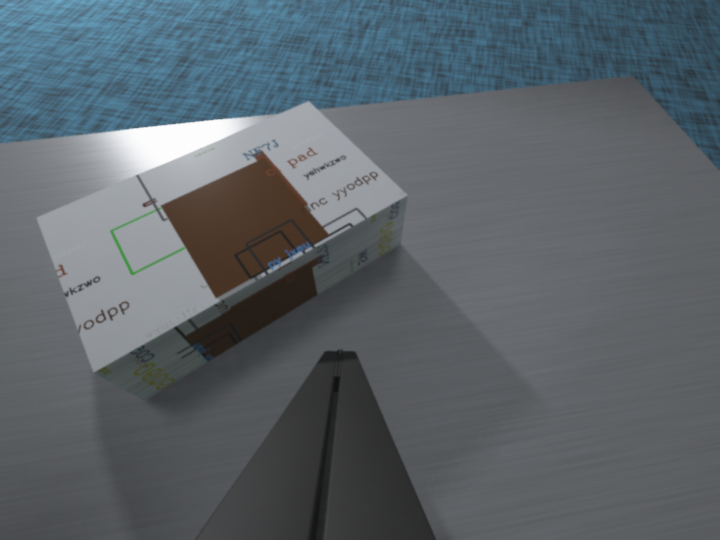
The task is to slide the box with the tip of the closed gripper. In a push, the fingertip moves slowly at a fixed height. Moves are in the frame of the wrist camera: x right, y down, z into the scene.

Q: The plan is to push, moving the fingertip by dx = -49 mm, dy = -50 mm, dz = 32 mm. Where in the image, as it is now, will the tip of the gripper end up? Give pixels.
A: (249, 246)

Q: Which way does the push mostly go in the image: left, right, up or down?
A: up

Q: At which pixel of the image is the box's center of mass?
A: (236, 232)

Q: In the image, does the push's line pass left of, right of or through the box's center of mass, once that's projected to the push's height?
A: Through it

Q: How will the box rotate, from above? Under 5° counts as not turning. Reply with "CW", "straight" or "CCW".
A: straight
